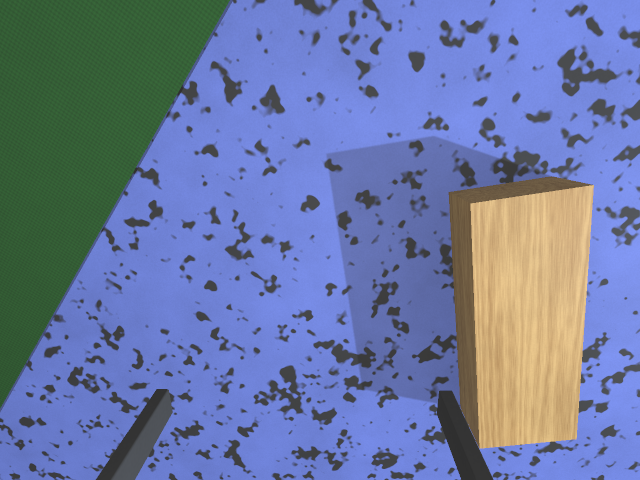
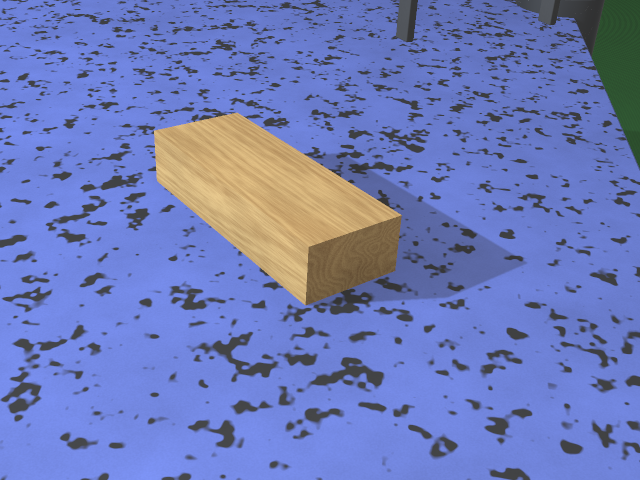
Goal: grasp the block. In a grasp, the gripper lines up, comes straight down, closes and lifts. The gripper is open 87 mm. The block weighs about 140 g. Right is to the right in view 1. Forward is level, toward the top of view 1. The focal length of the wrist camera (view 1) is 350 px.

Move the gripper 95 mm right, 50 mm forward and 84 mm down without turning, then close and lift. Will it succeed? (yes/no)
yes

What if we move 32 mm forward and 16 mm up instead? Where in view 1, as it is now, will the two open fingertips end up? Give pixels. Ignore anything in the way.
(129, 345) and (468, 345)

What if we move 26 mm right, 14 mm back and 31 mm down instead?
(268, 375) and (476, 376)

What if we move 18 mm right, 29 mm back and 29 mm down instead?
(250, 406) and (453, 407)
